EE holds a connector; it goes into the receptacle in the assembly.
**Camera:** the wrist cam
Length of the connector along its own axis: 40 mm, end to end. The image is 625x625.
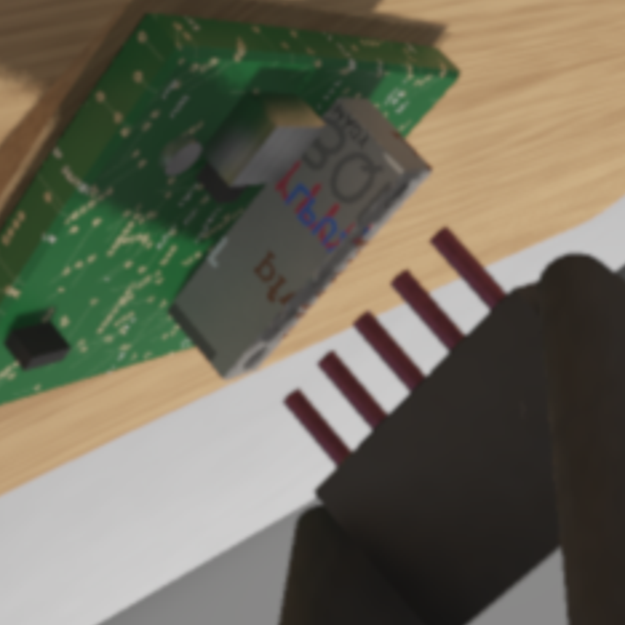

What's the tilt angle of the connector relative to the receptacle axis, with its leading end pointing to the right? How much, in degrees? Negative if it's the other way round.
0
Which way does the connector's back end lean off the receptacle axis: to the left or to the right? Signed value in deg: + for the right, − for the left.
0
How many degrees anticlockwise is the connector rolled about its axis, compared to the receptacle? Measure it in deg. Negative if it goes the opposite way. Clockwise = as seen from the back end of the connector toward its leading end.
0
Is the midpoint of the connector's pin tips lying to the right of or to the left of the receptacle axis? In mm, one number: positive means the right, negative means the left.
+0.2
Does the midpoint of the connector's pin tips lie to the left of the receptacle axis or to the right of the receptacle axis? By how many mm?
0.2 mm right
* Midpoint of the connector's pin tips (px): [361, 317]
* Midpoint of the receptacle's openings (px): [325, 279]
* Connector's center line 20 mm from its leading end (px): [459, 432]
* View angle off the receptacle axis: 74°
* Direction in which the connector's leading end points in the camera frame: [-0.65, -0.76, 0.08]
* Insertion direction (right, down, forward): [-0.65, -0.75, 0.07]
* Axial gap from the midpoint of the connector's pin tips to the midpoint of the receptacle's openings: 7.2 mm
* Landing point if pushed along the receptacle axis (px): [326, 278]
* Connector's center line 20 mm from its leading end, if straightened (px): [460, 431]
